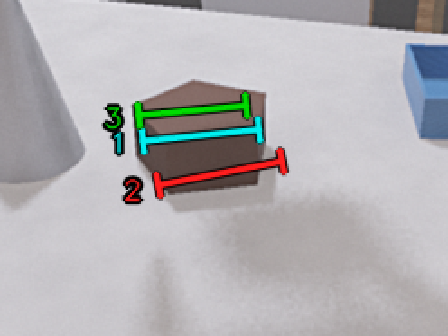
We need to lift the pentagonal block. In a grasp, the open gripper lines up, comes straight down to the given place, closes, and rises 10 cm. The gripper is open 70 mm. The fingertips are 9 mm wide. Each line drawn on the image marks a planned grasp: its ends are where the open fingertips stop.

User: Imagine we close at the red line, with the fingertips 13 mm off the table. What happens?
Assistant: A finger catches its edge, and pushes it aside.
